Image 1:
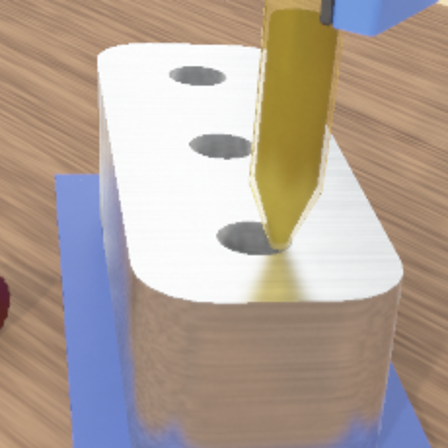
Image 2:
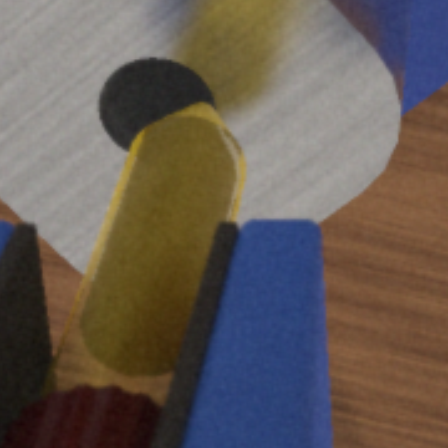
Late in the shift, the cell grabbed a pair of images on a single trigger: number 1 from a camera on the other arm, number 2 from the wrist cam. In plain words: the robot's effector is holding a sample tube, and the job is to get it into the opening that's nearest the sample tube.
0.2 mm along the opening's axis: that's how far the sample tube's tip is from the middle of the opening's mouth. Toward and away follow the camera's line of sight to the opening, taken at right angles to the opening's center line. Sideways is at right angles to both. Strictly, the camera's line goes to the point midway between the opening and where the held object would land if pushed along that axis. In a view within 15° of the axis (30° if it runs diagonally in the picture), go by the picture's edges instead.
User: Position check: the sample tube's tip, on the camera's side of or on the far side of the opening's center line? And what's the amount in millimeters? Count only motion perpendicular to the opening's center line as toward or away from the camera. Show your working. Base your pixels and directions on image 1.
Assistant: Image 1: tip at (278, 245), opening at (254, 238)
Image 2: tip at (202, 114), opening at (157, 110)
Let g be the gap along the axis, d the offset away from image 1's camera, and s the offset to the right in image 1
s ≈ 3.6 mm
In image 1 it looks -0.8 mm out along the axis: 0.9 g + 0.44 d = -0.8
In image 2 it looks 4.0 mm across the axis (right is positive): -0.78 d + 0.62 s = 4.0
Solving: g = 0.2 mm, d = -2.3 mm
Answer: camera's side, 2.3 mm
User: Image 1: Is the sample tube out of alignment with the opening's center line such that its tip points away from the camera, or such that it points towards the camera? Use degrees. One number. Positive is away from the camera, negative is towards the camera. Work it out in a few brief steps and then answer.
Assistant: Tip at (278, 245)
30 mm back along its center line: (302, 34)
If it were straight, that would be at (295, 32)
The difference has a component of 1.1 px towards the camera
At about 2.38 px/mm, that's 1.1 / 2.38 = 0.5 mm
Its tail end leans asin(0.5 / 30) = 1° that way, so its tip points away from the camera
Answer: 1
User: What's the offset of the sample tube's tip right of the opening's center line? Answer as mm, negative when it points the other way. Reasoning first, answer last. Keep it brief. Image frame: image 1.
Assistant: Tip at (278, 245), opening at (254, 238)
Gap along the axis ≈ 0.2 mm
Pushed straight in, it lands at (278, 246)
Its miss has a component of 24.8 px right
Scale that way ≈ 6.96 px/mm
Offset = 24.8 / 6.96 = 3.6 mm
Answer: 3.6
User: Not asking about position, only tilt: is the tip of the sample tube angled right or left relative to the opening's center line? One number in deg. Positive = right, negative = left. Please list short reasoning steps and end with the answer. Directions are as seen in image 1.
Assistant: Tip at (278, 245)
30 mm back along its center line: (302, 34)
If it were straight, that would be at (295, 32)
The difference has a component of 7.5 px right
At about 7.81 px/mm, that's 7.5 / 7.81 = 1.0 mm
Its tail end leans asin(1.0 / 30) = 2° that way, so its tip points left
Answer: -2
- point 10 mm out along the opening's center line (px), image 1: (258, 172)
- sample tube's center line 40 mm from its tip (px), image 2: (119, 402)
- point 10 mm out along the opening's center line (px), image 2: (133, 166)
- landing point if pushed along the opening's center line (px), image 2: (202, 113)
